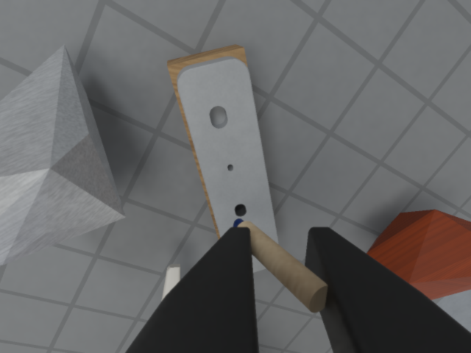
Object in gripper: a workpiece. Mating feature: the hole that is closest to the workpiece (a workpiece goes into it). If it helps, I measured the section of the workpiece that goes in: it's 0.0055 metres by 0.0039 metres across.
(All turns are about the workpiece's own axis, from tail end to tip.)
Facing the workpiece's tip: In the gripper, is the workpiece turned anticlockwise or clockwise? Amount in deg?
12° anticlockwise
